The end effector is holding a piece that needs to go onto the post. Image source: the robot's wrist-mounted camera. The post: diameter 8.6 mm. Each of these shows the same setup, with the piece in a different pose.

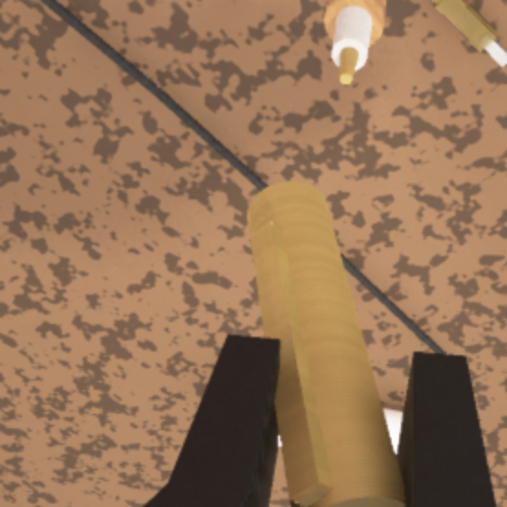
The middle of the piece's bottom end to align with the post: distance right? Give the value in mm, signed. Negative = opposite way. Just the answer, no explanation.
6

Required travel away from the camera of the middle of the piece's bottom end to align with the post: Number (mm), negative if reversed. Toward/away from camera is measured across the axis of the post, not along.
4

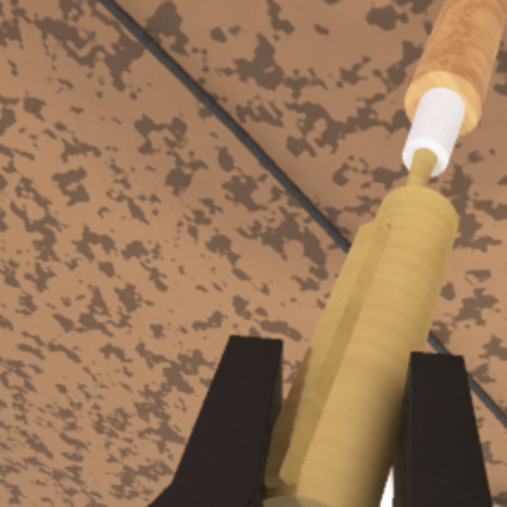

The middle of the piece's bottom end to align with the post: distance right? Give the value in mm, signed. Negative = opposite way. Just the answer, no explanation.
-2

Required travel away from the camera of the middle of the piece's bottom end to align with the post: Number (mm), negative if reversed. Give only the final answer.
0

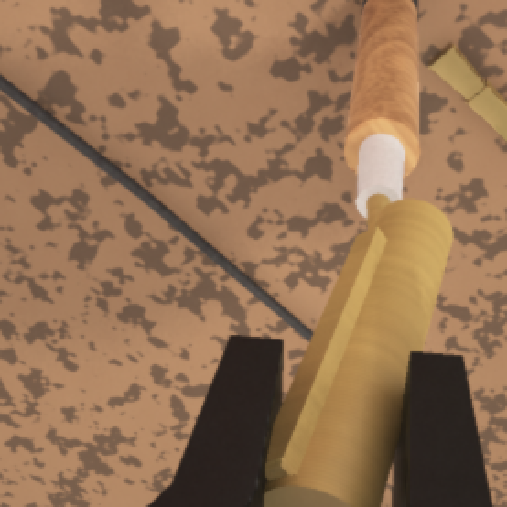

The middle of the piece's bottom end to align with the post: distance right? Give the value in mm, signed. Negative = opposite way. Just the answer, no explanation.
-6

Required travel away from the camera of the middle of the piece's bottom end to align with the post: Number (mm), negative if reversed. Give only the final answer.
4

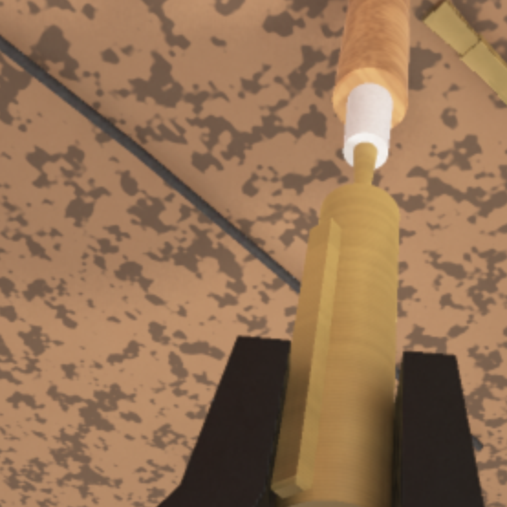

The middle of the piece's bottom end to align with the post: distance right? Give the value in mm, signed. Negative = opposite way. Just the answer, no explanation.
0

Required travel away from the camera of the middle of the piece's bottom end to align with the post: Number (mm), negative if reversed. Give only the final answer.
0

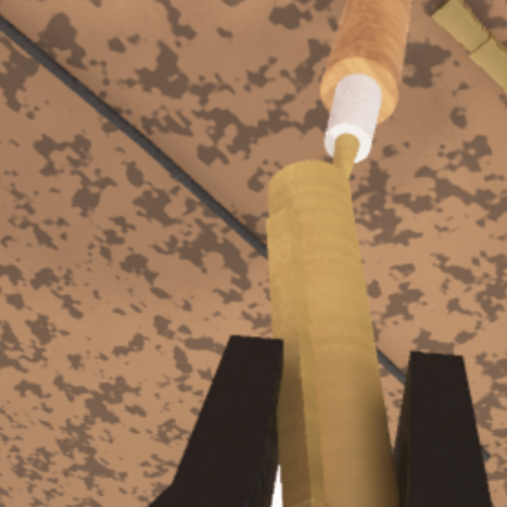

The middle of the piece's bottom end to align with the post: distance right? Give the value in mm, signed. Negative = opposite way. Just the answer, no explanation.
4

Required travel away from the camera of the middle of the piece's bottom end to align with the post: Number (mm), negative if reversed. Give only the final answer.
0

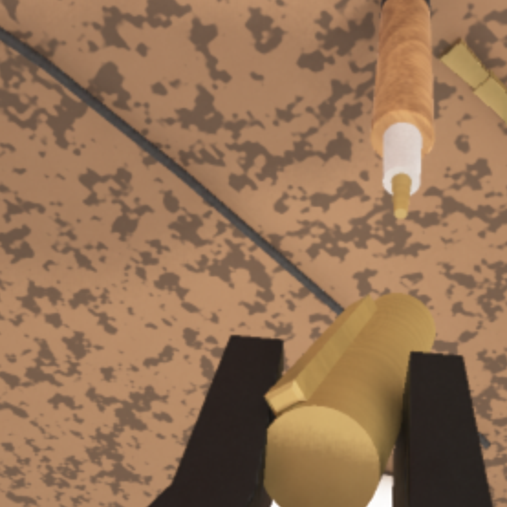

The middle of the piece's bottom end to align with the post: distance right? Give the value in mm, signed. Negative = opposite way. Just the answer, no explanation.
0

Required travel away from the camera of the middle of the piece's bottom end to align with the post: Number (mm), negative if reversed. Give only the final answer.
0

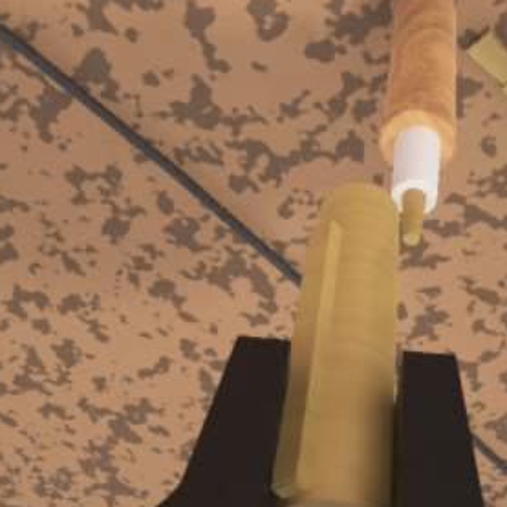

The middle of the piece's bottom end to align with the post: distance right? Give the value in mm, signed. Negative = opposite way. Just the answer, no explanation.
9

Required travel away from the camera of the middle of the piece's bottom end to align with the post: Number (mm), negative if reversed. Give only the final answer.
5

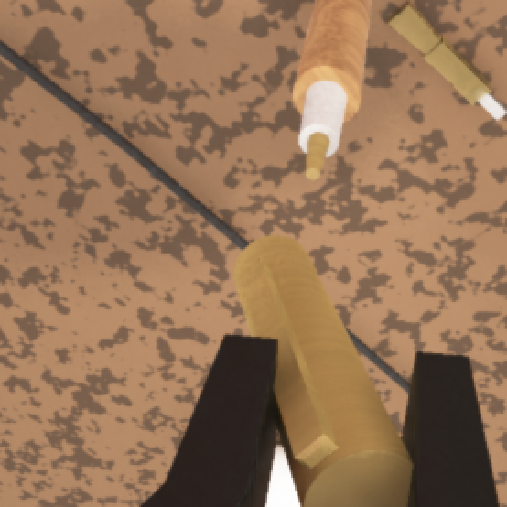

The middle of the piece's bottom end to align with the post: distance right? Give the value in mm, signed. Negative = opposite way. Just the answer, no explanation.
4

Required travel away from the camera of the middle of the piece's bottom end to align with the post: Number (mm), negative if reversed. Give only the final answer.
-3
